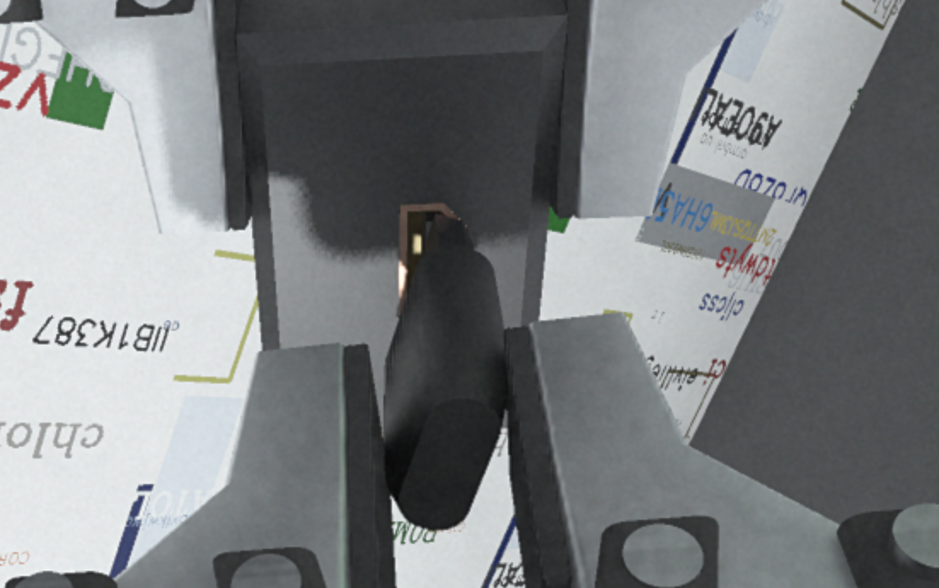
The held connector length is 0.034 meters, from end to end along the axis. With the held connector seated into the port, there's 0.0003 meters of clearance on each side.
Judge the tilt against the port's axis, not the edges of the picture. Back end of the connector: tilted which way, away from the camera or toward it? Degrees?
Toward the camera, 8.5°
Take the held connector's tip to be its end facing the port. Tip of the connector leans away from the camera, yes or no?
Yes
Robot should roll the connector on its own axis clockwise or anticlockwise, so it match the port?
anticlockwise
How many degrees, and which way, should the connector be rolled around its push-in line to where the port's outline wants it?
16.5° counterclockwise.
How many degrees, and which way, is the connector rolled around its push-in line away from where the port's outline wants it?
16.5° clockwise.
